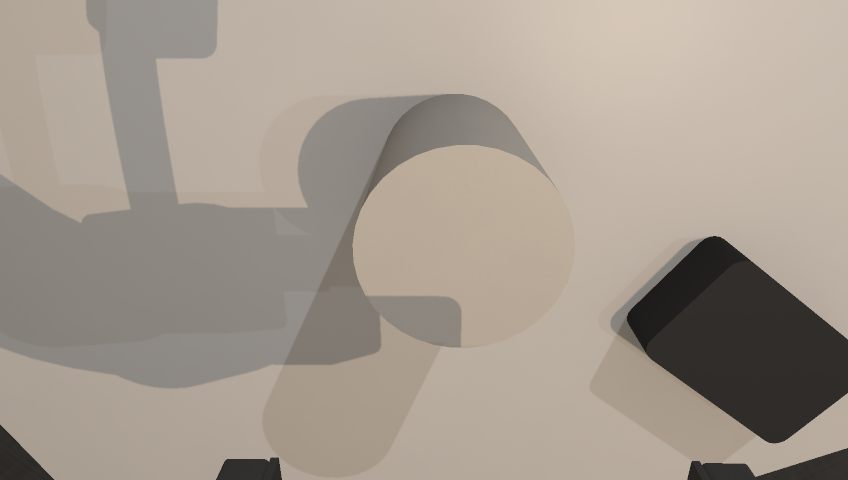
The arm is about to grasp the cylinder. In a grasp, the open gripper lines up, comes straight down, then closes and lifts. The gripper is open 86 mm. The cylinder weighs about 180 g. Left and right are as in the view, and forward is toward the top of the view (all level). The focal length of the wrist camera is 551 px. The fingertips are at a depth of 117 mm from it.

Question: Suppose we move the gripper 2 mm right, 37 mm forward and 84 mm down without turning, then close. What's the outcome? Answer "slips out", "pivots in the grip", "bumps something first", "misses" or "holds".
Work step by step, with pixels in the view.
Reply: Open fingertips: (342, 189) and (605, 188)
Their height above the table: 37 mm
Way in: clear.
The fingers overlap it by 46 mm from their tips.
Width at the pads: 55 mm
Once gripped, the pads press on it head-on.
Weight: about 180 g
Center of mass: (457, 201), 3 mm horizontally from the middle of where it's gripped
The pads can hold that.
Answer: holds

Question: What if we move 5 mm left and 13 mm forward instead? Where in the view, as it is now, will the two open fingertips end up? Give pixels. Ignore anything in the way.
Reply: (252, 423) and (675, 426)

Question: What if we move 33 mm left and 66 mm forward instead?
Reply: (47, 174) and (558, 173)
